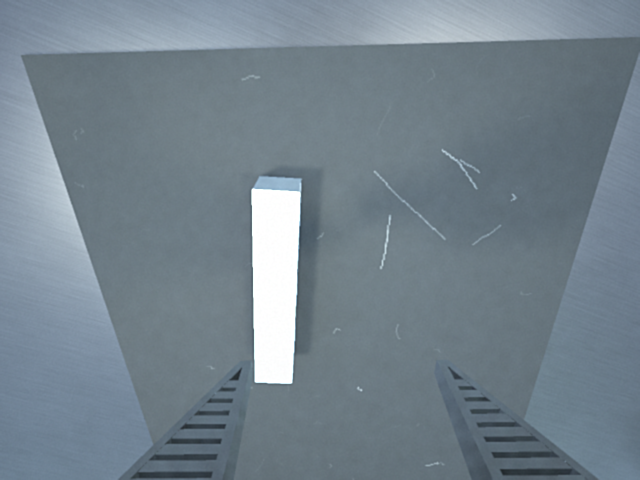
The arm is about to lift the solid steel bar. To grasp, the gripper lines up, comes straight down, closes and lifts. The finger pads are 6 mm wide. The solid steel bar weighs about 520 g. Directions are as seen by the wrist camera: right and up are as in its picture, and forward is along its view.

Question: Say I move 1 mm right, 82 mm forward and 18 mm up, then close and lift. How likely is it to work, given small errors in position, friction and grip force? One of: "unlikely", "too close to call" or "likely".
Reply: unlikely

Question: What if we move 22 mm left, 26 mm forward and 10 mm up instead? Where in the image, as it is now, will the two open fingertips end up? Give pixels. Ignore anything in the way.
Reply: (213, 322) and (364, 322)

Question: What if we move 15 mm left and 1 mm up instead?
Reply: (208, 363) and (391, 363)

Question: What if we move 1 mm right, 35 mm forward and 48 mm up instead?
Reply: (269, 231) and (412, 231)

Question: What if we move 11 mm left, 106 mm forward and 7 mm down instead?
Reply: (266, 320) and (365, 319)

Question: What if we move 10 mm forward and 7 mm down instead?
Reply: (257, 377) and (427, 376)

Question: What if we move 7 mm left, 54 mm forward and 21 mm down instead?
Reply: (259, 371) and (387, 371)

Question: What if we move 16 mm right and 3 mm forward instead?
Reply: (298, 364) and (477, 364)

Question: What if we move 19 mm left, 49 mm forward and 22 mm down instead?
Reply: (231, 376) and (363, 375)
